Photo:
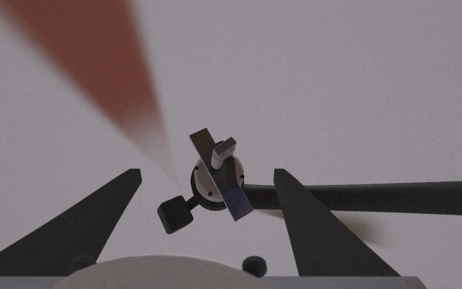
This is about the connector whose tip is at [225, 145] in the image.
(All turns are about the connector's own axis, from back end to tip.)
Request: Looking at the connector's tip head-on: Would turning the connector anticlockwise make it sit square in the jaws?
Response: No
